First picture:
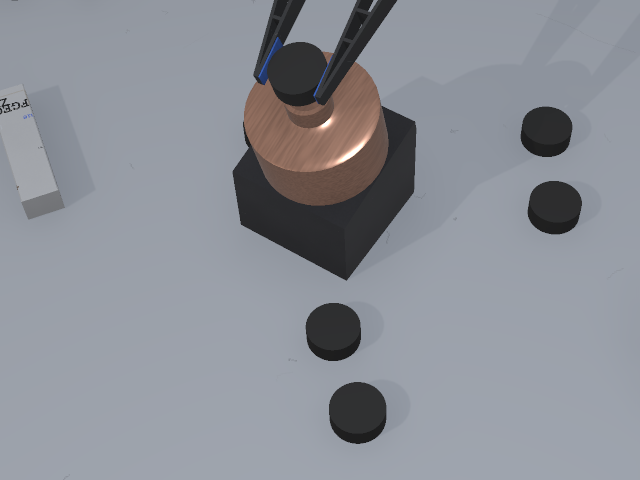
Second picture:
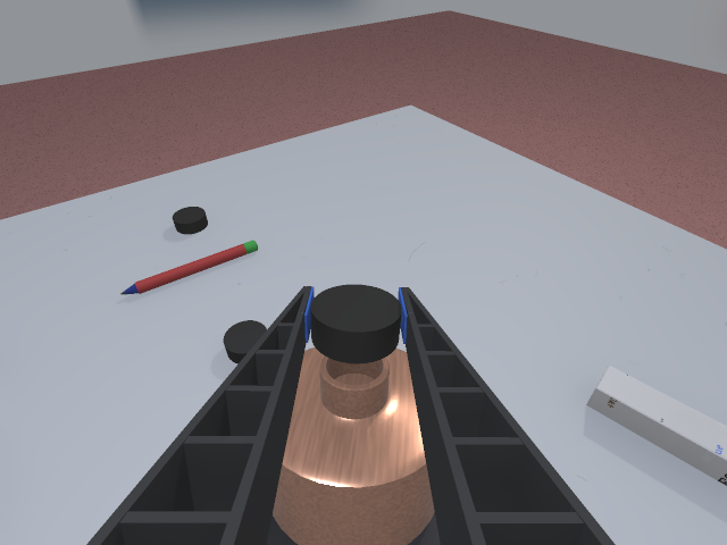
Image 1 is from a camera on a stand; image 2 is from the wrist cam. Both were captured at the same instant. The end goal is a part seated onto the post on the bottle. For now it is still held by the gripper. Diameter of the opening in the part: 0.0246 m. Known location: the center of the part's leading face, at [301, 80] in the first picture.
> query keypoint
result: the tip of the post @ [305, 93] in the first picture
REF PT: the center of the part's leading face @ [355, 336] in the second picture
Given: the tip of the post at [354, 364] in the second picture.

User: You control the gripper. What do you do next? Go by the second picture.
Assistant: It's lined up and straight, so slide it straight on.
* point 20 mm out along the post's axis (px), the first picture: [298, 71]
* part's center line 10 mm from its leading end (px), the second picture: [356, 310]
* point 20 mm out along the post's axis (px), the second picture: [355, 315]
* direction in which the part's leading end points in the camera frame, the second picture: [-0.04, 0.89, 0.45]
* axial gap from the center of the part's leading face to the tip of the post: 11.9 mm
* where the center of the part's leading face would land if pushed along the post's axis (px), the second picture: [354, 365]
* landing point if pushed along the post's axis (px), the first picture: [305, 93]
